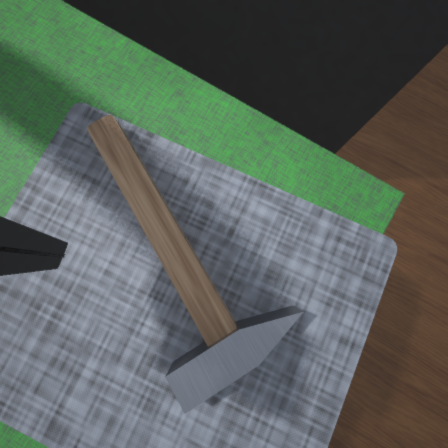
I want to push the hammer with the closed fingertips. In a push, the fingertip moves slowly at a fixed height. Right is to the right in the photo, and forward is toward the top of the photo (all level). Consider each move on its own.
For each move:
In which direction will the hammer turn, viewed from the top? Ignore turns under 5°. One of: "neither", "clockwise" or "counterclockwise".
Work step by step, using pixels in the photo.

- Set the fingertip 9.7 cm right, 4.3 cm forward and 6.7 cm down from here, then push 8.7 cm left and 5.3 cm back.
Center of mass: (219, 337)
Path: (214, 209) to (117, 266)
Looking along the push, its line passes 10.0 cm right of the center of mass.
Pushing on the right turns it counterclockwise.
Answer: counterclockwise

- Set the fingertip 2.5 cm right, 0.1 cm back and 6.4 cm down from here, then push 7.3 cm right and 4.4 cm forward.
Center of mass: (219, 337)
Path: (132, 256) to (214, 208)
Looking along the push, its line passes 10.0 cm left of the center of mass.
Pushing on the left turns it clockwise.
Answer: clockwise

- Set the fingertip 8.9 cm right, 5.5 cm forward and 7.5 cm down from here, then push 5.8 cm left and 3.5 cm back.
Center of mass: (219, 337)
Path: (205, 199) to (144, 235)
Looking along the push, its line passes 11.4 cm right of the center of mass.
Pushing on the right turns it counterclockwise.
Answer: counterclockwise
